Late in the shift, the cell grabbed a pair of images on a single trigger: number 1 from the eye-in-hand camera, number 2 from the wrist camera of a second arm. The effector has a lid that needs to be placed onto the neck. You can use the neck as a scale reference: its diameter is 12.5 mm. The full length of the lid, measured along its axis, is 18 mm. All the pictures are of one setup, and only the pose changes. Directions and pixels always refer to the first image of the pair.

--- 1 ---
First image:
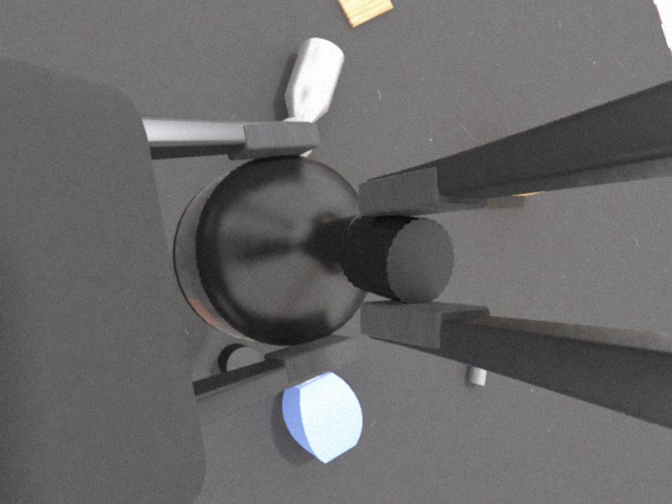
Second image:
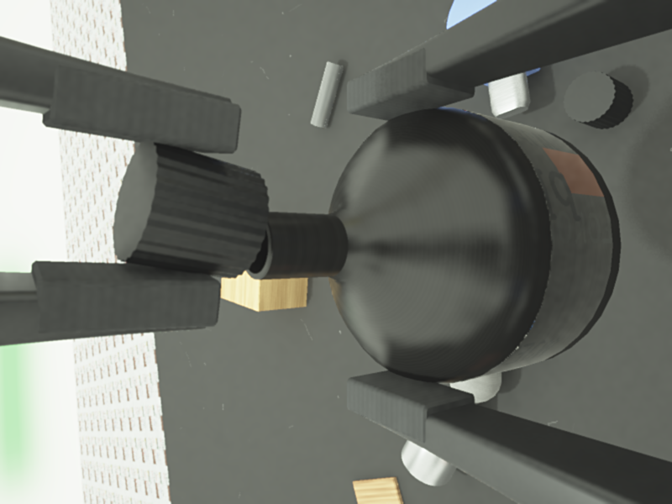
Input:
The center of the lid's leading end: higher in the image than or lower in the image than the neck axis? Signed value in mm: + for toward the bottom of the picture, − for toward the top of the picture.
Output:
3.7

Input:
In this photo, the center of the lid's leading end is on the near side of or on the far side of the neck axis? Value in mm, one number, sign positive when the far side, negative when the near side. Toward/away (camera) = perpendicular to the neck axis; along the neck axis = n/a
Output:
-2.6

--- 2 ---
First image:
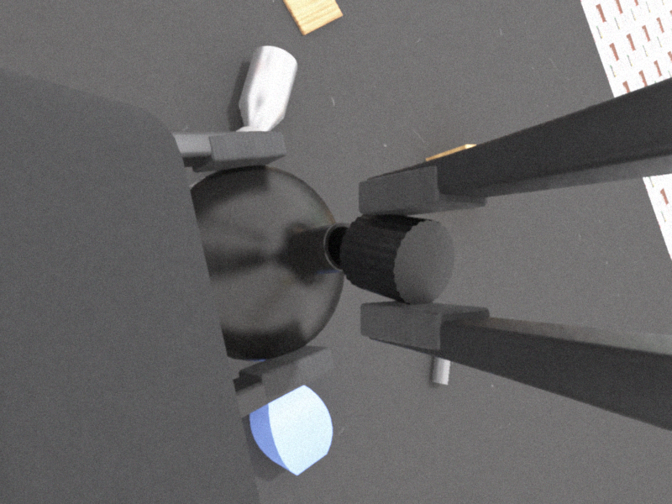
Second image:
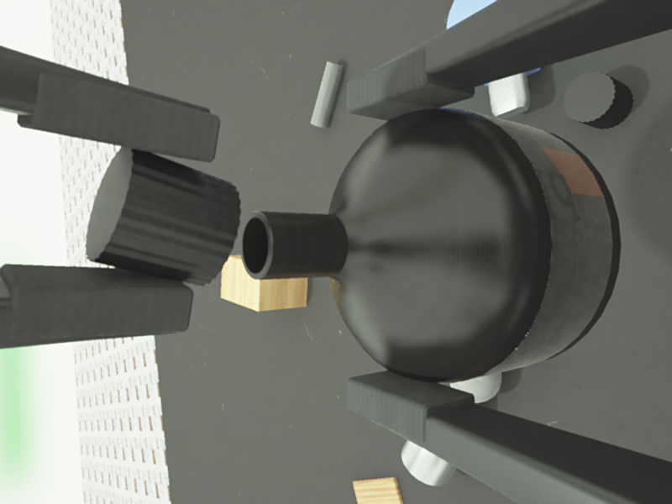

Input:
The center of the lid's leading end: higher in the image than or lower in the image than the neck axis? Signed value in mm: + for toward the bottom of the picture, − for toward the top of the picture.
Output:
2.0

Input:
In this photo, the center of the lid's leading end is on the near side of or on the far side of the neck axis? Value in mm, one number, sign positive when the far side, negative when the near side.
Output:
2.0

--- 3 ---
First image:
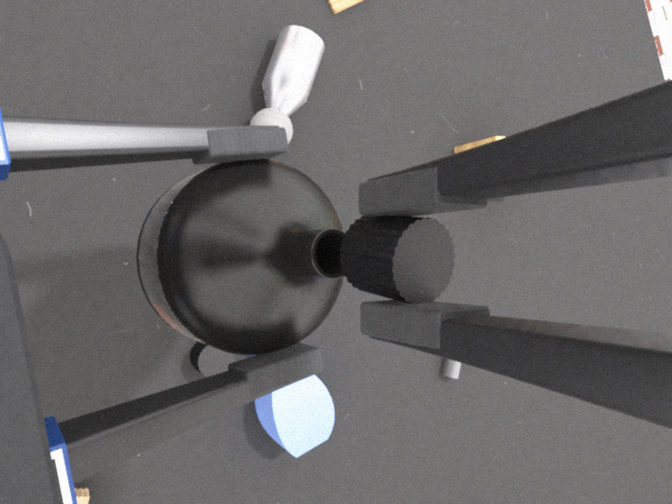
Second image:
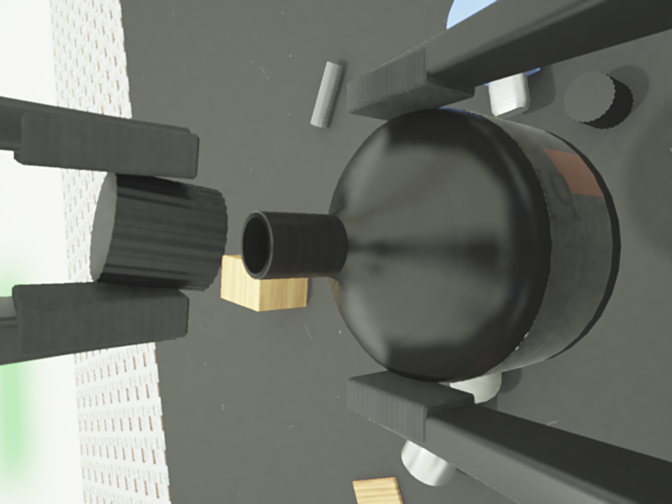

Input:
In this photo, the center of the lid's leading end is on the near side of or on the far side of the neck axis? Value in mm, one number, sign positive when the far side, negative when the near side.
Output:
6.6
